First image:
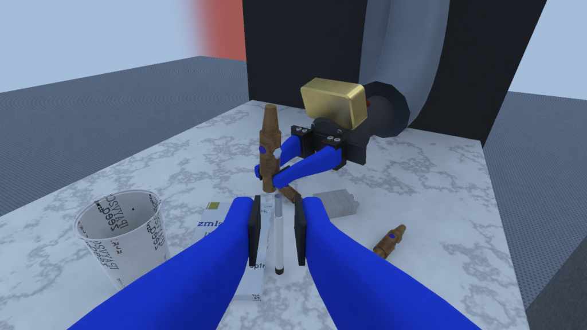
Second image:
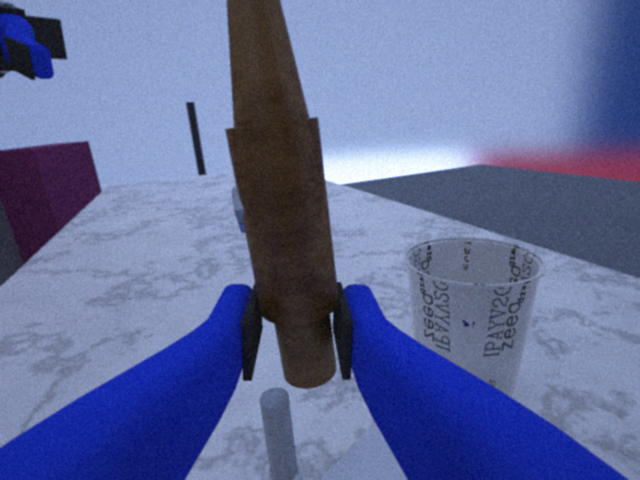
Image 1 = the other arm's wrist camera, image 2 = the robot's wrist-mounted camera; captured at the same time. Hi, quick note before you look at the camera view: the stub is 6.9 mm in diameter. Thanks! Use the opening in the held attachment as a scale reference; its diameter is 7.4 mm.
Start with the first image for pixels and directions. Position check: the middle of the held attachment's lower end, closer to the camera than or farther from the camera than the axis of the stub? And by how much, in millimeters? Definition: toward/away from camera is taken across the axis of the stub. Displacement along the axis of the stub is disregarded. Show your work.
The first image: bottom at (269, 188), stub at (278, 195)
The second image: bottom at (310, 370), stub at (274, 397)
Let g be the gap along the axis, d the offset away from the first image's camera, and s the offset to the right in the first image
s ≈ -7.9 mm
In the first image it looks 6.5 mm out along the axis: 0.79 g + 0.61 d + 0.01 s = 6.5
In the second image it looks 4.2 mm out along the axis: 0.76 g - 0.49 d - 0.42 s = 4.2
Solving: g = 4.4 mm, d = 5.1 mm
Final answer: farther, 5.1 mm

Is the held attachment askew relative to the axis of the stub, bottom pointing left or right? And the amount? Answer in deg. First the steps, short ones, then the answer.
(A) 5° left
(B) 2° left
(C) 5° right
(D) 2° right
Bottom at (269, 188)
50 mm back along its center line: (270, 139)
If it were straight, that would be at (267, 139)
The difference has a component of 2.5 px right
At about 1.24 px/mm, that's 2.5 / 1.24 = 2.0 mm
Its top leans asin(2.0 / 50) = 2° that way, so its bottom points left
Final answer: B

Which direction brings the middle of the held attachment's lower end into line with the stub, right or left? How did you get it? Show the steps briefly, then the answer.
Bottom at (269, 188), stub at (278, 195)
Gap along the axis ≈ 4.4 mm
Pushed straight on, it lands at (269, 192)
Its miss has a component of 8.7 px left
Scale that way ≈ 1.1 px/mm
Offset = 8.7 / 1.1 = 7.9 mm
Final answer: right

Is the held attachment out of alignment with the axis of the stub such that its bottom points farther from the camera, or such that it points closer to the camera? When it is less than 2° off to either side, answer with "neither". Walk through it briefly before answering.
Bottom at (269, 188)
50 mm back along its center line: (270, 139)
If it were straight, that would be at (267, 139)
The difference has a component of 0.7 px closer to the camera
At about 0.53 px/mm, that's 0.7 / 0.53 = 1.3 mm
Its top leans asin(1.3 / 50) = 1° that way, so its bottom points farther from the camera
Final answer: neither
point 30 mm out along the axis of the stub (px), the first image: (277, 167)
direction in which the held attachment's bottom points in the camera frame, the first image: [-0.06, 0.84, 0.53]
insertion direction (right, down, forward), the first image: [-0.02, 0.86, 0.51]
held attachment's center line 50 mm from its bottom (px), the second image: (277, 158)
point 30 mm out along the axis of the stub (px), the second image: (258, 280)
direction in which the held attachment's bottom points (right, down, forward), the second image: [0.12, 0.94, 0.33]
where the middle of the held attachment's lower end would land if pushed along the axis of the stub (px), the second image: (311, 385)
